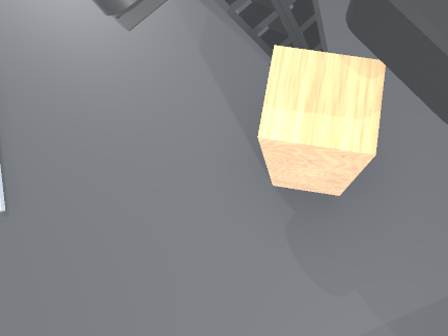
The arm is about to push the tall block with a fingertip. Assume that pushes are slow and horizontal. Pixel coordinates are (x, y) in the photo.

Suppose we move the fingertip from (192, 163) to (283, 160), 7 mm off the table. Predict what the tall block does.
It slides along with almost no turn.
